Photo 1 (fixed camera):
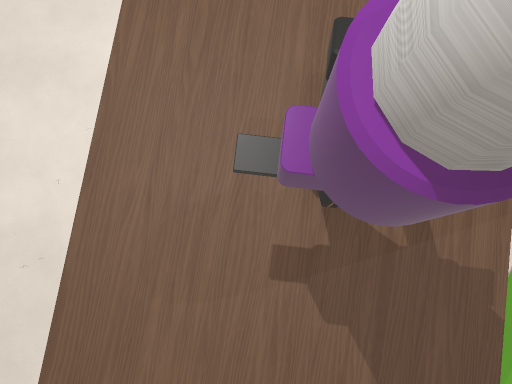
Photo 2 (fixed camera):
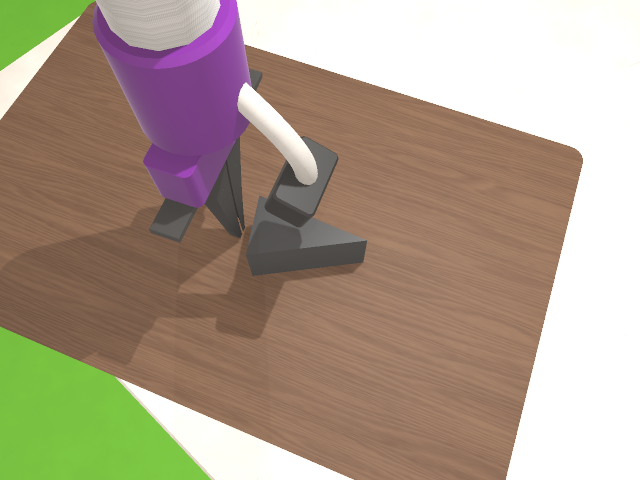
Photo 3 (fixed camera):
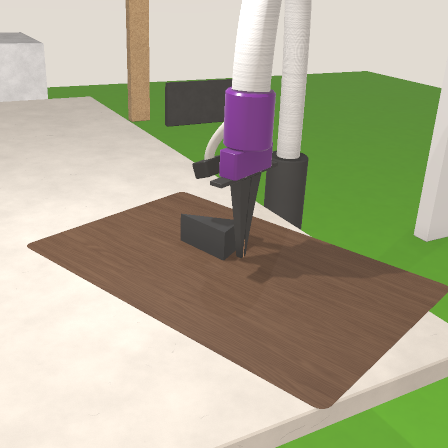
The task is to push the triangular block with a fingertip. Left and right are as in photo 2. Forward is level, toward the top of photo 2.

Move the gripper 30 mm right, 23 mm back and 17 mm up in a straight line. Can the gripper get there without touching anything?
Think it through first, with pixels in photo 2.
Path of the gripper's tip: (237, 232) to (270, 249)
Height above the table: 5 mm to 22 mm
After 16 mm, a finger hits the triangular block at (256, 211).
Answer: No
